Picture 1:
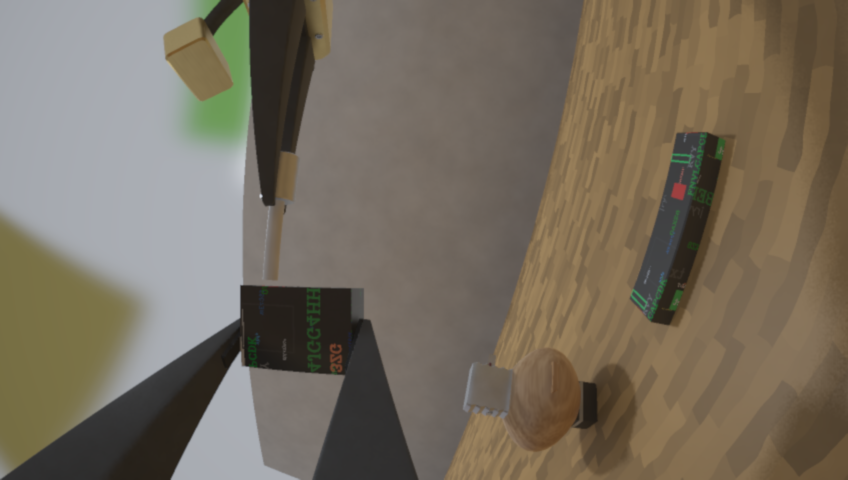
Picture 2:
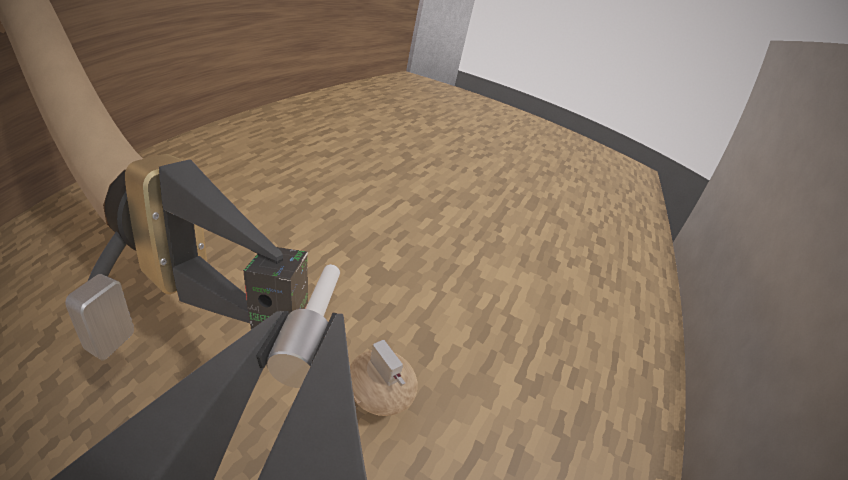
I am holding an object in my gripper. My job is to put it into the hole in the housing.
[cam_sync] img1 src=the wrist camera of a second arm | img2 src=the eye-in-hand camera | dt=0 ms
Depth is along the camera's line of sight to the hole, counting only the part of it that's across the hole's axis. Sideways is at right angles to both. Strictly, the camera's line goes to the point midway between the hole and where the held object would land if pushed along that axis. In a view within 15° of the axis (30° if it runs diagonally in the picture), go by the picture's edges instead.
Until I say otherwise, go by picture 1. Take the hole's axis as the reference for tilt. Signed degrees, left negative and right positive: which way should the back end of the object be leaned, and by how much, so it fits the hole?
-2.5°
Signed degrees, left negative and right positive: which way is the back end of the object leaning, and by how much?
+2.5°
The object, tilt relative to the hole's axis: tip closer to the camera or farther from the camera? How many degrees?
1.2° farther
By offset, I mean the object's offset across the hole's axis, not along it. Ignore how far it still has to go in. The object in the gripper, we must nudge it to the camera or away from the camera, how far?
To the camera, 39.9 mm.
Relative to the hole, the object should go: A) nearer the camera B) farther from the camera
A
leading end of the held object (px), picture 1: [270, 280]
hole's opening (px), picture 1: [292, 286]
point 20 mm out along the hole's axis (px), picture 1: [293, 228]
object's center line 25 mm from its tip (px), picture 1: [274, 224]
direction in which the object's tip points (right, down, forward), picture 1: [-0.05, 0.99, -0.12]
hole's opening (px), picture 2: [265, 300]
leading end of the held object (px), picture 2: [331, 271]
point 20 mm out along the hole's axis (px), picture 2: [249, 326]
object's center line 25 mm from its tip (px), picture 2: [316, 307]
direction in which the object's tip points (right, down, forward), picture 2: [0.02, -0.46, 0.89]
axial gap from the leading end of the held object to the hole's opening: 2.4 mm
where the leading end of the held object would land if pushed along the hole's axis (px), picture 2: [333, 269]
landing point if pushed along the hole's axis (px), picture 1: [270, 285]
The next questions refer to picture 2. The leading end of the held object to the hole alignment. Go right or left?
left
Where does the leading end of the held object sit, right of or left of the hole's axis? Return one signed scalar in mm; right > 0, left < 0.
19.6
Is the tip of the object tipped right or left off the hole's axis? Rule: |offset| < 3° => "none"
none
